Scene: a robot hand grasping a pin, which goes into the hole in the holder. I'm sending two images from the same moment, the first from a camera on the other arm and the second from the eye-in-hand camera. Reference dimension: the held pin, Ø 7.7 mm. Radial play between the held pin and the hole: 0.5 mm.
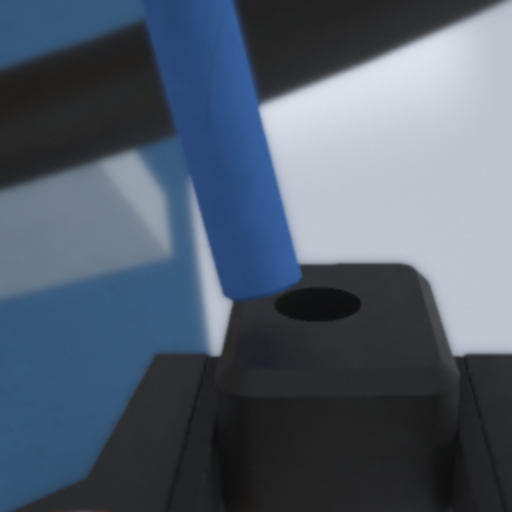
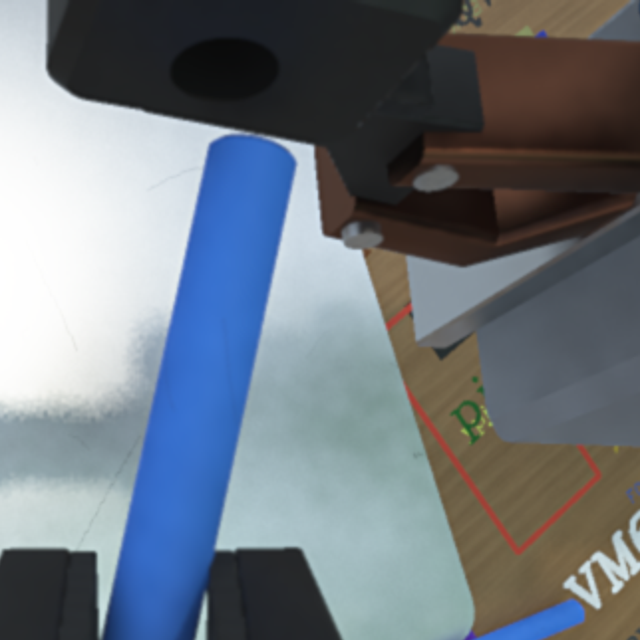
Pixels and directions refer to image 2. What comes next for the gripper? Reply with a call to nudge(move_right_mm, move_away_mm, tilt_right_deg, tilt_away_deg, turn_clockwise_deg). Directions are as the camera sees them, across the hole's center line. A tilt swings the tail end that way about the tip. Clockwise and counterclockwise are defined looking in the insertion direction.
nudge(-2.2, -6.4, 13, -9, 0)
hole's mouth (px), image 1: (317, 303)
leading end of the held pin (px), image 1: (263, 289)
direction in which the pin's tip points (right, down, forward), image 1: [0.23, 0.94, 0.24]
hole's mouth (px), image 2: (224, 71)
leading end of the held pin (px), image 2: (253, 150)
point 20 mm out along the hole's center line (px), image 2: (229, 306)
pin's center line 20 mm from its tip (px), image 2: (203, 380)
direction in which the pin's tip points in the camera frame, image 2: [0.21, -0.98, 0.06]
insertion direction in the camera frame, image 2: [0.00, -0.97, 0.23]
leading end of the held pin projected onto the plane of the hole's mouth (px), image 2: (252, 114)
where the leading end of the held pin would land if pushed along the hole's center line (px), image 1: (264, 323)
